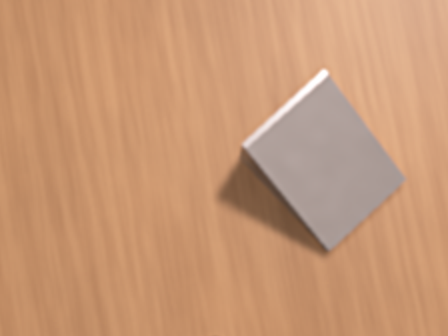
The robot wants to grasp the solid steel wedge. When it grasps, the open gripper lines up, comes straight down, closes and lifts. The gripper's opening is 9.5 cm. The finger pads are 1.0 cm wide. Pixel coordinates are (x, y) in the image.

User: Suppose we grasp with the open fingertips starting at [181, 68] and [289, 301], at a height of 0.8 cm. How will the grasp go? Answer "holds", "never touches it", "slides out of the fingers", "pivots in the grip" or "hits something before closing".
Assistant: never touches it
